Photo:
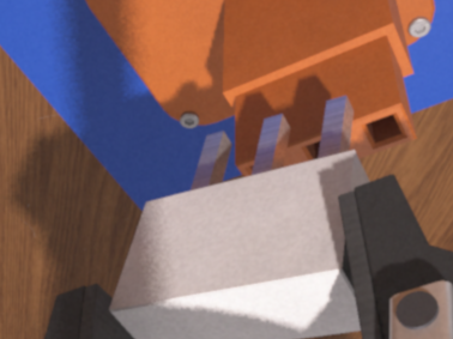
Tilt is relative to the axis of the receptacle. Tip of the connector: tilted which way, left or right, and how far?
9° to the right
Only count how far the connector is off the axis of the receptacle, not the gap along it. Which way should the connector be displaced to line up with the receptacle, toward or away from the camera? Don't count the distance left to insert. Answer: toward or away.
away
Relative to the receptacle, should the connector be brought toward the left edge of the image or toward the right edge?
It should be brought toward the right edge.
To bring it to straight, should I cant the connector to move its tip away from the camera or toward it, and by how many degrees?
Tip toward the camera, 2°
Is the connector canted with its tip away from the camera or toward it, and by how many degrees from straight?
Tip away from the camera, 2°
